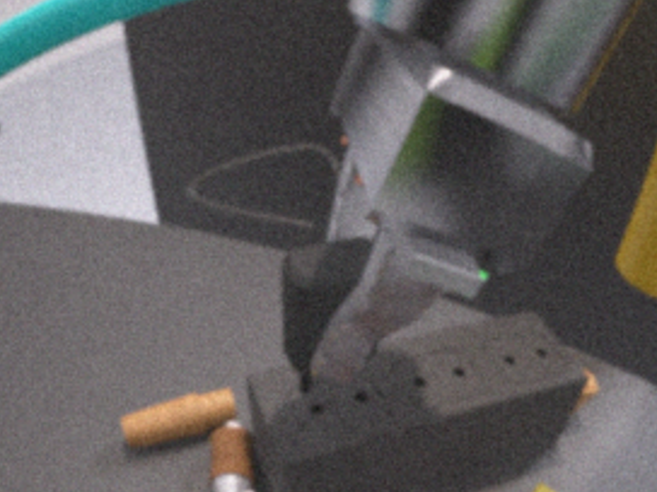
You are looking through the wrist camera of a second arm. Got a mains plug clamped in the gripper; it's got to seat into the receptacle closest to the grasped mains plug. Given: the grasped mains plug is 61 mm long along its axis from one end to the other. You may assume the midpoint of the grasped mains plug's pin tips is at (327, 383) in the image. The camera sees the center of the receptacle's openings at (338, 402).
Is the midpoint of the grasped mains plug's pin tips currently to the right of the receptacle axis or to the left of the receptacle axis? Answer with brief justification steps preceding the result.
Leading end at (327, 383), receptacle at (338, 402)
Gap along the axis ≈ 7.1 mm
Pushed straight in, it lands at (327, 395)
Its miss has a component of 12.0 px left
Scale that way ≈ 2.52 px/mm
Offset = 12.0 / 2.52 = 4.8 mm
Final answer: left

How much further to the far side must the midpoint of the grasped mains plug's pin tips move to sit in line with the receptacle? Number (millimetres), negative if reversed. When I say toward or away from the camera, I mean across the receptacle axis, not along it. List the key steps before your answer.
Leading end at (327, 383), receptacle at (338, 402)
Gap along the axis ≈ 7.1 mm
Pushed straight in, it lands at (327, 395)
Its miss has a component of 6.6 px to the far side
Scale that way ≈ 1.85 px/mm
Offset = 6.6 / 1.85 = 3.6 mm
Final answer: -3.6

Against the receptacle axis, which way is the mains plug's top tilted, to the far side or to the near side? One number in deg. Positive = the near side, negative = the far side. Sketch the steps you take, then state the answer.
If it were straight, the mains plug would be seen about 44° from end-on
It's seen about 41° from end-on
Its top leans 44 - 41 = 3° to the near side, so its leading end points to the far side
Final answer: 3

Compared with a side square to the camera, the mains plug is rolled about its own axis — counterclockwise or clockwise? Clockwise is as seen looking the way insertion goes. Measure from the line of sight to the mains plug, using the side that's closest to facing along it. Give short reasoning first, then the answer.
Across its leading end, its midline runs from (300, 392) to (354, 375)
Square to the camera, that would run from (298, 381) to (357, 386)
So it's rolled about 28° counterclockwise
Final answer: counterclockwise

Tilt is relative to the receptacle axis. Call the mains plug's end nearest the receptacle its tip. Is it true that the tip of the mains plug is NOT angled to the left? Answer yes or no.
no

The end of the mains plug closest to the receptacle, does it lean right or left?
It leans left.

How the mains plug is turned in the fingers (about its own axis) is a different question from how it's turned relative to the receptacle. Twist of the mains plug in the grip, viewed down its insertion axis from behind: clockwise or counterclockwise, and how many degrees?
Counterclockwise 21°

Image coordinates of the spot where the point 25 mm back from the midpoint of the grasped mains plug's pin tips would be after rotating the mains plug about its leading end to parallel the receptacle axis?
(329, 335)
